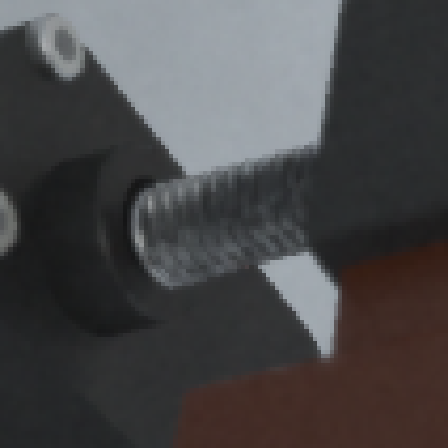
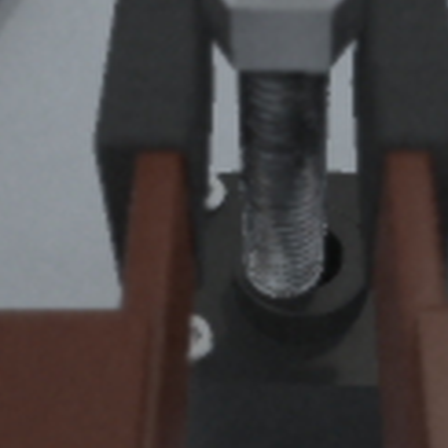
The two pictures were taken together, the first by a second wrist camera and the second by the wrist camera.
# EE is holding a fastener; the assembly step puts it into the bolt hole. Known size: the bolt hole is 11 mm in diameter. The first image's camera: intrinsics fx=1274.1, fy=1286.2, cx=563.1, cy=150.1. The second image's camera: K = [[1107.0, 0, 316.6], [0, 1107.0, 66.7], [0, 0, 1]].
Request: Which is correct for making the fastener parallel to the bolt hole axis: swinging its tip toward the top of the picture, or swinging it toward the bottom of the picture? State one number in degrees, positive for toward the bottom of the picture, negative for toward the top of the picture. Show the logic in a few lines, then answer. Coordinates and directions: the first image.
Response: Tip at (160, 237)
10 mm back along its center line: (253, 212)
If it were straight, that would be at (253, 212)
The difference has a component of 0.0 px toward the bottom of the picture
At about 10.73 px/mm, that's 0.0 / 10.73 = 0.0 mm
Its back end leans asin(0.0 / 10) = 0° that way
Final answer: 0
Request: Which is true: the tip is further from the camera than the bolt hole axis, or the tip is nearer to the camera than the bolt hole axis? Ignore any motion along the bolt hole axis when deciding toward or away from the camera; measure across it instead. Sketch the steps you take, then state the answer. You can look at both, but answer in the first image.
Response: The first image: tip at (160, 237), bolt hole at (155, 230)
The second image: tip at (283, 265), bolt hole at (302, 254)
Let g be the gap along the axis, d the offset away from the first image's camera, and s the offset downward in the first image
s ≈ 0.7 mm
In the first image it looks 0.2 mm out along the axis: 0.86 g + 0.51 d = 0.2
In the second image it looks -2.3 mm across the axis (right is positive): 0.66 d + 0.75 s = -2.3
Solving: g = 2.8 mm, d = -4.3 mm
Final answer: Nearer
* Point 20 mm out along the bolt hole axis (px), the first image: (337, 182)
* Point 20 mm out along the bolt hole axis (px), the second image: (303, 156)
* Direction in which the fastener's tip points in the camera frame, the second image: [-0.02, 0.70, 0.71]
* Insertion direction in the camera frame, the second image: [-0.02, 0.70, 0.71]
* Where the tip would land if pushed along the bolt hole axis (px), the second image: (283, 278)
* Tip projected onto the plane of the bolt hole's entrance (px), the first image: (134, 244)
